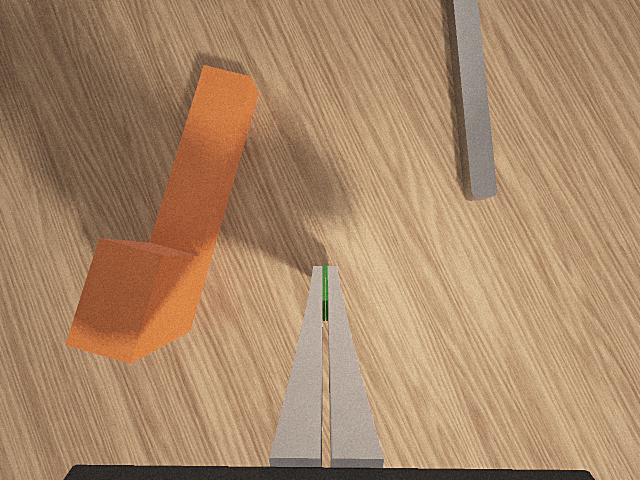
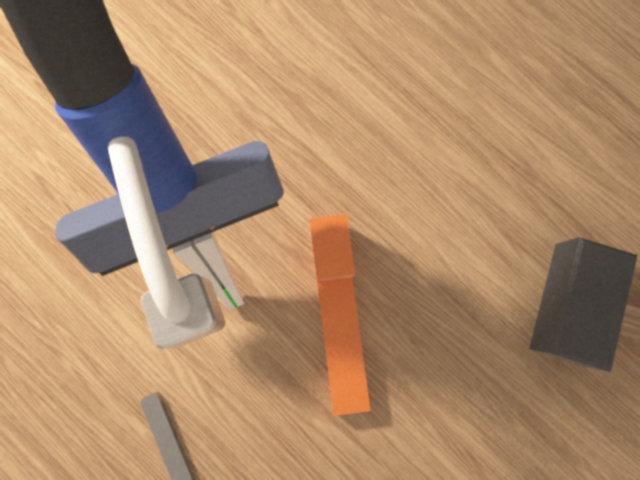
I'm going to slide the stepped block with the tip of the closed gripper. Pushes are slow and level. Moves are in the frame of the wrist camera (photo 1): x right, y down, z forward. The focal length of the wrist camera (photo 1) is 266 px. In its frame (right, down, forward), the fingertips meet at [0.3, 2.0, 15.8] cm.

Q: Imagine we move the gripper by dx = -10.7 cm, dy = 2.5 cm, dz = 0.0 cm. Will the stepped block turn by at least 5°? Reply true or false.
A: true
